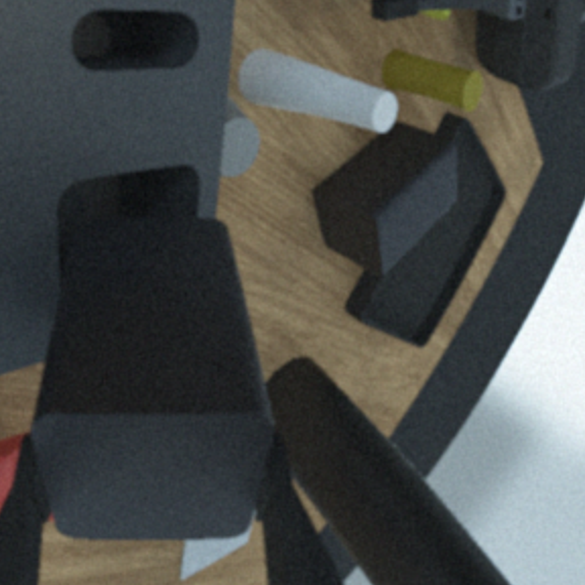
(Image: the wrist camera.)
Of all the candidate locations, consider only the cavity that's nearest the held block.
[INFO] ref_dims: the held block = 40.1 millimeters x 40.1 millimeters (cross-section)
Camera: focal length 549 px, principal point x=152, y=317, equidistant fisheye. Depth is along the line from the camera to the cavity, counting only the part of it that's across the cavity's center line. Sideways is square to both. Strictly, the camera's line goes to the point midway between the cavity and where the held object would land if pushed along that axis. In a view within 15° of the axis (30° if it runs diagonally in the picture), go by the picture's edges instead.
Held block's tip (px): x=152, y=283
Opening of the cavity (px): x=132, y=247
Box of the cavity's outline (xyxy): [56, 162, 202, 333]
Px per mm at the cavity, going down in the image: 3.5
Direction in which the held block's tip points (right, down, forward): [0.00, -0.61, 0.79]
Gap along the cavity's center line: 0.011 m
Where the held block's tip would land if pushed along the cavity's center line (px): x=131, y=266
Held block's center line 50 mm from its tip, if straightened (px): x=275, y=386
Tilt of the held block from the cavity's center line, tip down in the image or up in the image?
Up
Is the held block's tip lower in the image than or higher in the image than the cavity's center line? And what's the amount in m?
Lower, 0.004 m
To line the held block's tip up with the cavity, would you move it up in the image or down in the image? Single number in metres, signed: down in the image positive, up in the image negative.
-0.004
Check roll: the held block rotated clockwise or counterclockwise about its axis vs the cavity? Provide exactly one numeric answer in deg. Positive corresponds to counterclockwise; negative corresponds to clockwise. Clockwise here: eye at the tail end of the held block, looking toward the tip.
4.0
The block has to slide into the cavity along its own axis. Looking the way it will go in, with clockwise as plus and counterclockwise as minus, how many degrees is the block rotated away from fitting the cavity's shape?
-4.0°
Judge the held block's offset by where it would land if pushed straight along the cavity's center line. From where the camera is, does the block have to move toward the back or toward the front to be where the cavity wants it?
front
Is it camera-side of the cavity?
No.
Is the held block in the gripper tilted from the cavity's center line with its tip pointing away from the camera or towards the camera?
Away
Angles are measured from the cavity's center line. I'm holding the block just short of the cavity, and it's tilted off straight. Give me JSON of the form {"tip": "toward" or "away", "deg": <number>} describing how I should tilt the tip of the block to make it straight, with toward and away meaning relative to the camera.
{"tip": "toward", "deg": 20.7}
